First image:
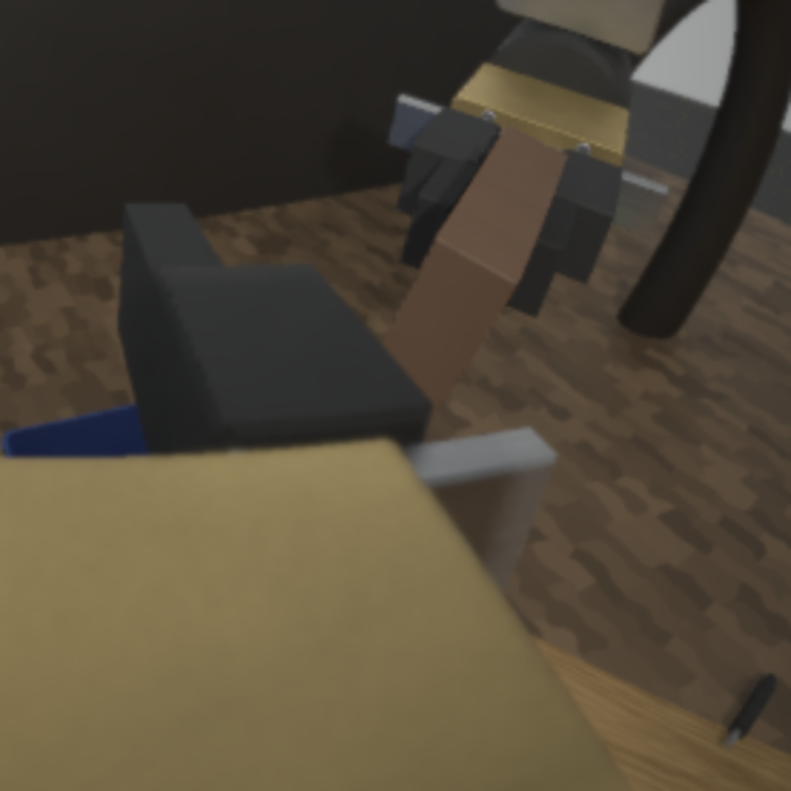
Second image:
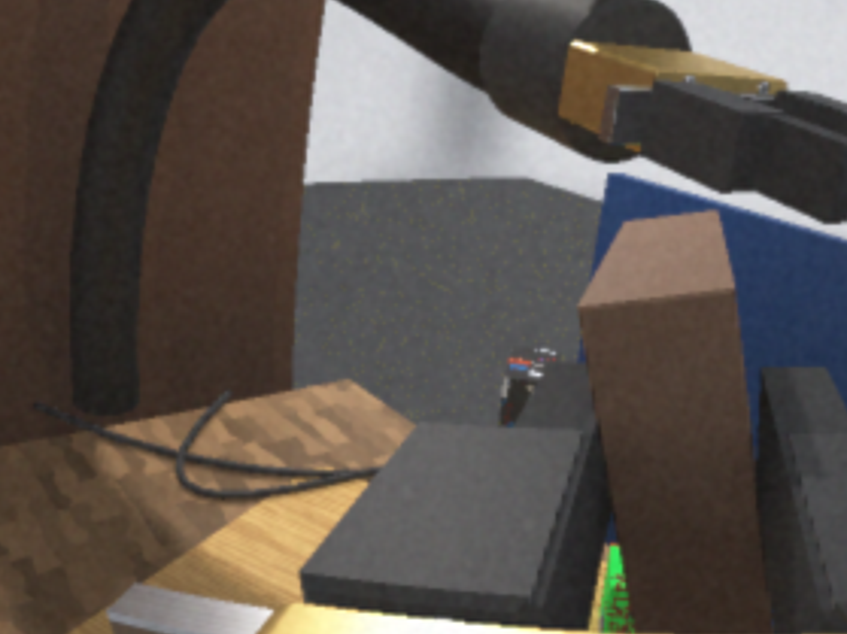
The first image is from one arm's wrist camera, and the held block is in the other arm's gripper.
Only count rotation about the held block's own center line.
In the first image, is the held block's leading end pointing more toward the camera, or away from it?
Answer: toward
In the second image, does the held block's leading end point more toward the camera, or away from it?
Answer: away
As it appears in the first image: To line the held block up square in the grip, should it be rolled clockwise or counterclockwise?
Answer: counterclockwise
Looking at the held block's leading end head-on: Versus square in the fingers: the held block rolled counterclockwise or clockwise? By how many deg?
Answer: clockwise, 8 degrees
